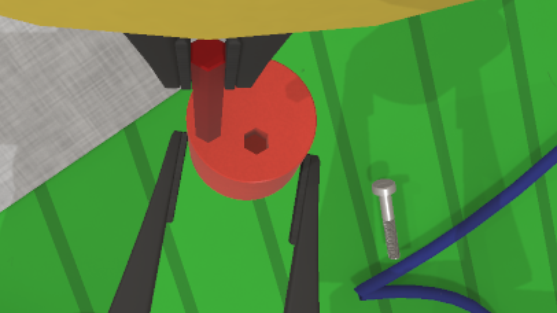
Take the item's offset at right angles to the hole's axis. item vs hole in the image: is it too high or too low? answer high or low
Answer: low

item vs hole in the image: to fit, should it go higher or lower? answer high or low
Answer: high

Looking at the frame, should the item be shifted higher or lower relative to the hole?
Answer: Higher

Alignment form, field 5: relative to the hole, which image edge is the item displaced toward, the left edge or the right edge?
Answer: Left edge

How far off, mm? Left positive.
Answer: 14 mm
